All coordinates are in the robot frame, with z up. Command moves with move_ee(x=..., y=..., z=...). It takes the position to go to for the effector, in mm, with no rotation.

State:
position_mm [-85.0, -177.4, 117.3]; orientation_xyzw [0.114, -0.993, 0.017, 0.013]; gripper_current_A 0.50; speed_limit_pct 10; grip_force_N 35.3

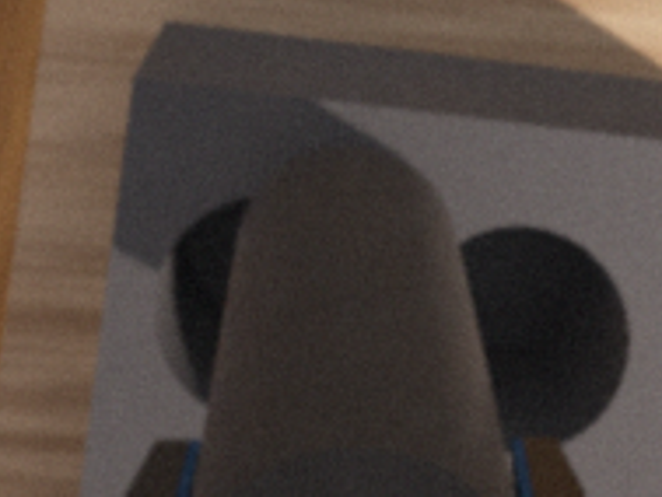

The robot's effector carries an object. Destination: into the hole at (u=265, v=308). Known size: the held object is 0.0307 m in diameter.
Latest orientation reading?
[0.114, -0.993, 0.017, 0.013]
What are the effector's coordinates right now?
[-85.0, -177.4, 117.3]
